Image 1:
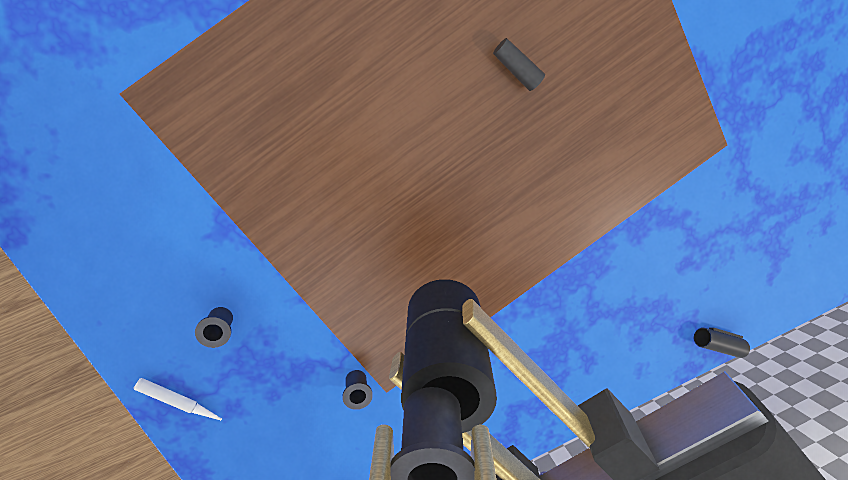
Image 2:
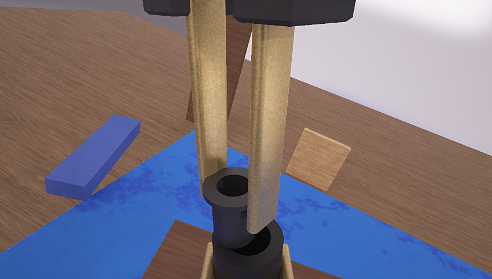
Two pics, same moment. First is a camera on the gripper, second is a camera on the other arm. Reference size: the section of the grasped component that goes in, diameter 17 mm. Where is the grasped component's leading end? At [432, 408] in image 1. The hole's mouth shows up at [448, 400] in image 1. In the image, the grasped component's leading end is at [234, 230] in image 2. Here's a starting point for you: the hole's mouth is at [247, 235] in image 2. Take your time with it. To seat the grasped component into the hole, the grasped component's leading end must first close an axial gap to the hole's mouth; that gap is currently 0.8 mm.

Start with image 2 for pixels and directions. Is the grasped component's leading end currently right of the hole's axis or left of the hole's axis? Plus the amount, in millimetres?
5.4 mm left

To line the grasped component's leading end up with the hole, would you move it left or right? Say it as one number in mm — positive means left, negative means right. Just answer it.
-5.4

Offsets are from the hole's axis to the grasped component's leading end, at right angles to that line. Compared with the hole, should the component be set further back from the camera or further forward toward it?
Further forward

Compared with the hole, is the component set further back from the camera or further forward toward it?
Further back
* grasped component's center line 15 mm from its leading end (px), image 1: [432, 451]
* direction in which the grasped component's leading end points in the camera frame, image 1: [0.01, -0.42, 0.91]
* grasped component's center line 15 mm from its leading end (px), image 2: [234, 202]
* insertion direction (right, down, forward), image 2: [-0.01, 0.88, 0.48]
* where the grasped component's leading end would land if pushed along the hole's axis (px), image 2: [234, 232]
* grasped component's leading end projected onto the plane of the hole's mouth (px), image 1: [432, 406]
